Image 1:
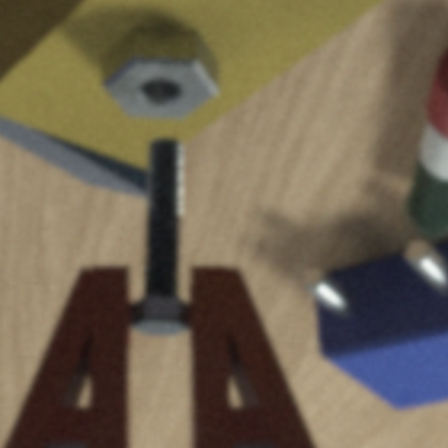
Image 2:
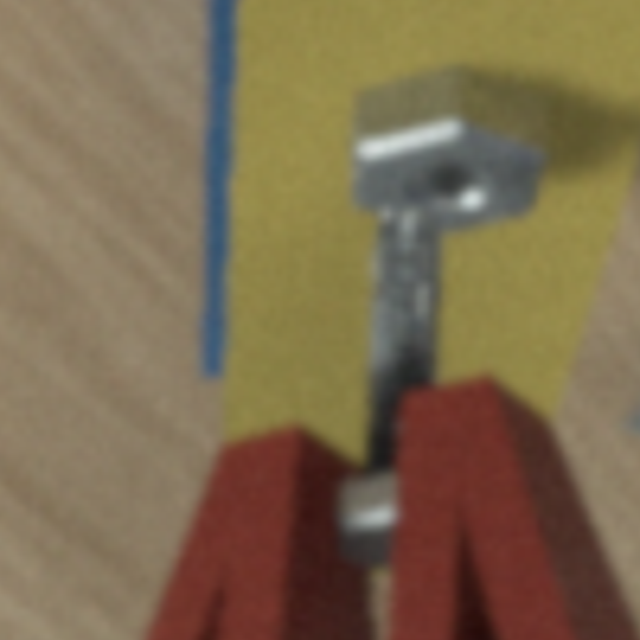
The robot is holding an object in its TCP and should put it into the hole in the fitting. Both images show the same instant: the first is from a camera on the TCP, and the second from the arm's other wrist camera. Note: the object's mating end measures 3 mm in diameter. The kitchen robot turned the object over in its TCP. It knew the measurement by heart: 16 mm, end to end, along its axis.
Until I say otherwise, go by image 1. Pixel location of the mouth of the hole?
[160, 92]
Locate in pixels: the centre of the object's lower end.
[165, 143]
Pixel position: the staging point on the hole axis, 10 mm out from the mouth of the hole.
[160, 196]
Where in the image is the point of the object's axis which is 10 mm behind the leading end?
[162, 255]
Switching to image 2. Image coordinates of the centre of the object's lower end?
[409, 228]
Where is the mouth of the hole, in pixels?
[447, 187]
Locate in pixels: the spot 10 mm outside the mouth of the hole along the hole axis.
[450, 382]
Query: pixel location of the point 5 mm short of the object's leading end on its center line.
[405, 320]
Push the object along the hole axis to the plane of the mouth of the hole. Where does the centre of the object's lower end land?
[409, 163]
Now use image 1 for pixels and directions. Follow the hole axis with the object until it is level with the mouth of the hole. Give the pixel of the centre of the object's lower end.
[165, 110]
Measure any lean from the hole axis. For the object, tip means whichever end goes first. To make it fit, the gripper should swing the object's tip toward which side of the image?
Left
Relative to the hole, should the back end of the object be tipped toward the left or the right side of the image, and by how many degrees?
Toward the right side, 2 degrees
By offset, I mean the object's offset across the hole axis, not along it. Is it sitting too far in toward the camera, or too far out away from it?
Too far out away from it
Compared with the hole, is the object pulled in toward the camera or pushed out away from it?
Pushed out
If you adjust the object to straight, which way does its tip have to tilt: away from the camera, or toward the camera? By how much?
Away from the camera, 7 degrees
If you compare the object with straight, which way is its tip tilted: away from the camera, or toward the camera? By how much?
Toward the camera, 7 degrees
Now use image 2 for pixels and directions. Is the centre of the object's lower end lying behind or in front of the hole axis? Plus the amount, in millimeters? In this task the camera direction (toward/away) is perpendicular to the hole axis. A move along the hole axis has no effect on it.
in front, 2 mm
